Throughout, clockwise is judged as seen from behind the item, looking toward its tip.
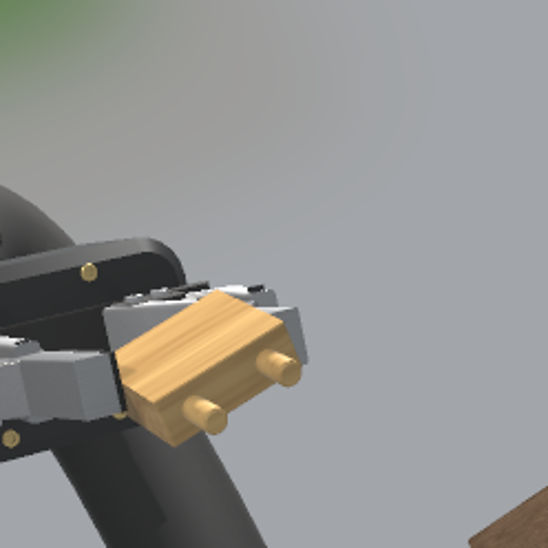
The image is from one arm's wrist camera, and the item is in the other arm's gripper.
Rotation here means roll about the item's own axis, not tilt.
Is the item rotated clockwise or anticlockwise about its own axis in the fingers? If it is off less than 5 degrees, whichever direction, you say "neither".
Clockwise
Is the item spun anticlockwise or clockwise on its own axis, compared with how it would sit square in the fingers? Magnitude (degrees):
Clockwise, 18 degrees
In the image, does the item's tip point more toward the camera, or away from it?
Toward
